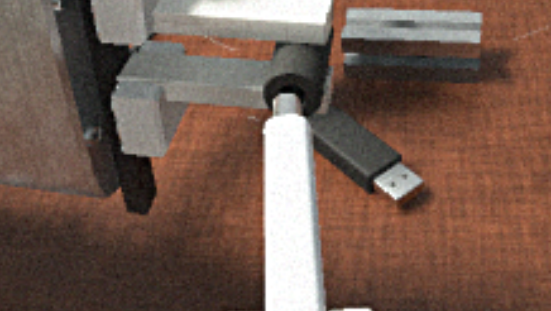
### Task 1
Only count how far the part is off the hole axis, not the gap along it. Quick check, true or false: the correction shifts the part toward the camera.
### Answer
False

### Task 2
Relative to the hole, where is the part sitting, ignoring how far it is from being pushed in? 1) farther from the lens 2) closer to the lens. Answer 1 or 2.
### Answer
2

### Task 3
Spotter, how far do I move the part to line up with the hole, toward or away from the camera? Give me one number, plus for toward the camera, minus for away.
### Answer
-5.1 mm

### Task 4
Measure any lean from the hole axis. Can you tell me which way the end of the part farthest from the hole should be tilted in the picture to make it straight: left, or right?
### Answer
Left
